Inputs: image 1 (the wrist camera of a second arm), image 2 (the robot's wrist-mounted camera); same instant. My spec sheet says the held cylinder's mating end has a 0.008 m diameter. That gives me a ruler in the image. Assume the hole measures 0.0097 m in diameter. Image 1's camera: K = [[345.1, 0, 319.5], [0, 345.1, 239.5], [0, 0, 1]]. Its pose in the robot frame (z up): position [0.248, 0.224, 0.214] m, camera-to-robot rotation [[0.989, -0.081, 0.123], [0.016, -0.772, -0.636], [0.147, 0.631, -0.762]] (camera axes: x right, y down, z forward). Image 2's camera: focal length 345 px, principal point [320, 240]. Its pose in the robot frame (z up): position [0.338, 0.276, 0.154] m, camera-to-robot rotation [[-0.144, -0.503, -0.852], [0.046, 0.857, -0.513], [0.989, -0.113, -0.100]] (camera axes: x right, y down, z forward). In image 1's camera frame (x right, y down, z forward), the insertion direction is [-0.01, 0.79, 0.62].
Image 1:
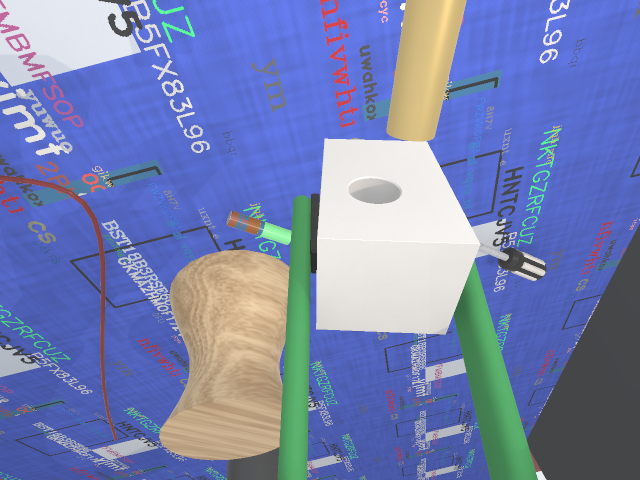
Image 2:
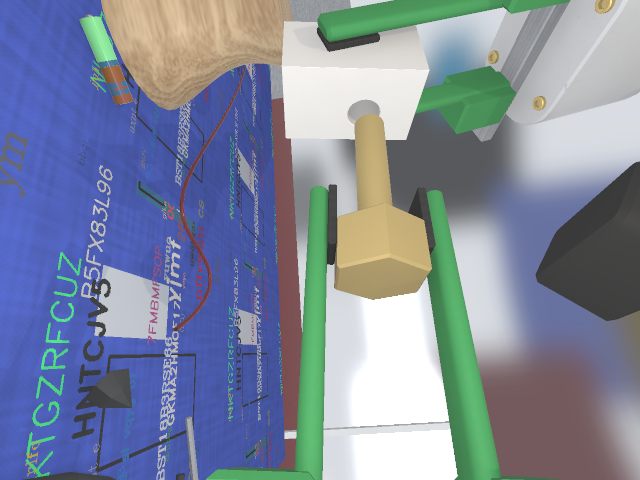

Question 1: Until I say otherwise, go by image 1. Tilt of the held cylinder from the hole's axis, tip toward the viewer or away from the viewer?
toward
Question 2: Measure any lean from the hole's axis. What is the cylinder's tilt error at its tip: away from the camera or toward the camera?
The tip is off by 3° toward the camera.
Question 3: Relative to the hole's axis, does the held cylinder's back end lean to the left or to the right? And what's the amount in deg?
right, 1°
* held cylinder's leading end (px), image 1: [410, 133]
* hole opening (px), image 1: [374, 189]
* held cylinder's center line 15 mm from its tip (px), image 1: [430, 28]
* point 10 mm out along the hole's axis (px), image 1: [380, 137]
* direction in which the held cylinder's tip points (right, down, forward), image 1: [-0.04, 0.82, 0.58]
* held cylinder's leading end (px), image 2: [369, 126]
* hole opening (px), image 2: [363, 114]
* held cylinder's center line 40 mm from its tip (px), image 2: [378, 253]
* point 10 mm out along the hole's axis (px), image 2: [366, 137]
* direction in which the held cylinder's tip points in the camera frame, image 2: [0.03, -0.84, 0.53]
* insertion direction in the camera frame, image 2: [-0.02, -0.86, 0.51]
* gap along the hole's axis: 11 mm
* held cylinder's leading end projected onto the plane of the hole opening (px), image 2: [365, 100]
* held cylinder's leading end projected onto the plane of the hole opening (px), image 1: [400, 189]
